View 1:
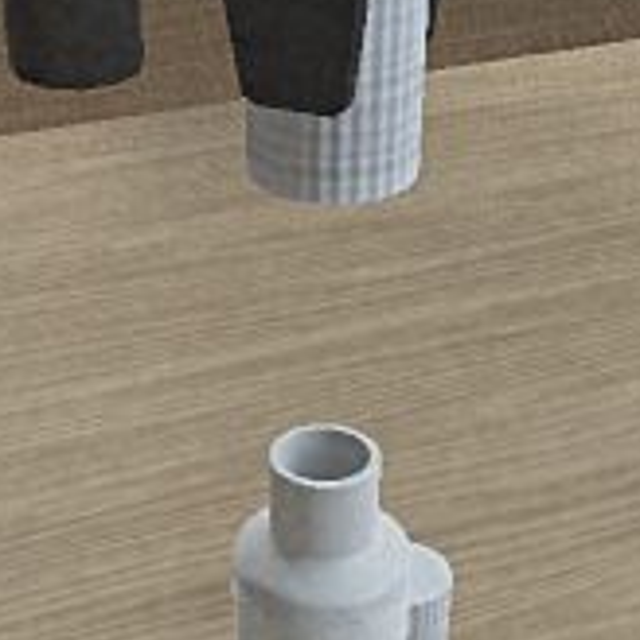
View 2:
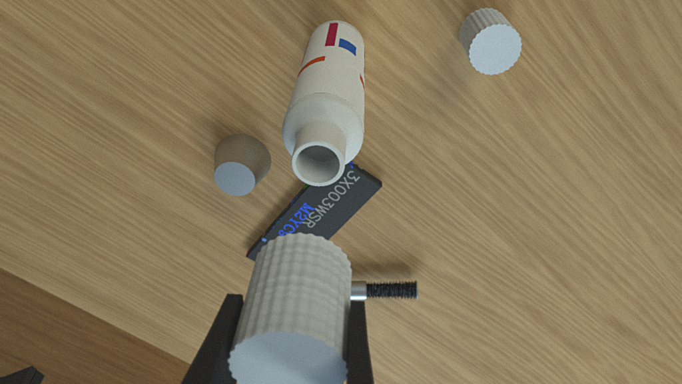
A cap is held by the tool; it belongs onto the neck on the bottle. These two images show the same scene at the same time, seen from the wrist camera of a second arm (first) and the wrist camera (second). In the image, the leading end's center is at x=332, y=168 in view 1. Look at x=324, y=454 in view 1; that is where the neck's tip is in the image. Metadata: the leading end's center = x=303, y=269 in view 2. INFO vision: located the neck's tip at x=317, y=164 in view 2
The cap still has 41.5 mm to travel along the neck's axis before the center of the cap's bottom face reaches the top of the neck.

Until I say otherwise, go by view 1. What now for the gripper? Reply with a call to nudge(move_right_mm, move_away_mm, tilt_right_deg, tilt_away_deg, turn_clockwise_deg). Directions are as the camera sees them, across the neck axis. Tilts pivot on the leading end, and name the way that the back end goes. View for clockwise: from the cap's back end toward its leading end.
nudge(-0.2, -0.5, 0, 0, 0)

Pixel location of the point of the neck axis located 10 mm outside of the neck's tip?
x=325, y=392

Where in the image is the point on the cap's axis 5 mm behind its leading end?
x=333, y=128

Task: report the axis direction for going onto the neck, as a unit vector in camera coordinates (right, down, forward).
[0.00, 0.81, 0.59]

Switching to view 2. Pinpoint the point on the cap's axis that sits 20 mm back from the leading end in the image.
x=291, y=350

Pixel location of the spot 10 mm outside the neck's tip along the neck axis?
x=314, y=184

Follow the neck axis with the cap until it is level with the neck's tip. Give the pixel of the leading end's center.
x=319, y=164

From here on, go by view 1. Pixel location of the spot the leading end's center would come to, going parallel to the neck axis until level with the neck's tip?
x=325, y=452
